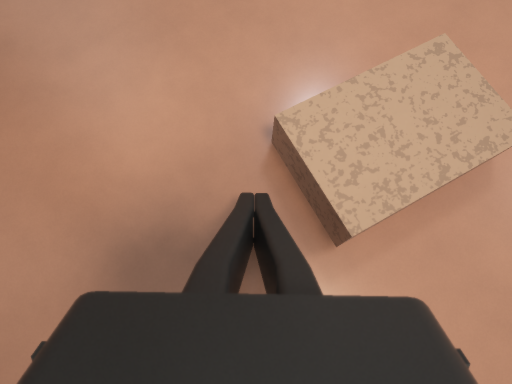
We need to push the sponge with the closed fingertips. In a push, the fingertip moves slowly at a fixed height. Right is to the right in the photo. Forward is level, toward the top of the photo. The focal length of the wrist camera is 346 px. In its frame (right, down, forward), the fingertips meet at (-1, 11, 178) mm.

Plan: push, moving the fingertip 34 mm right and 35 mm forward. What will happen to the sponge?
It slides, and turns clockwise by about 10° (seen from above).
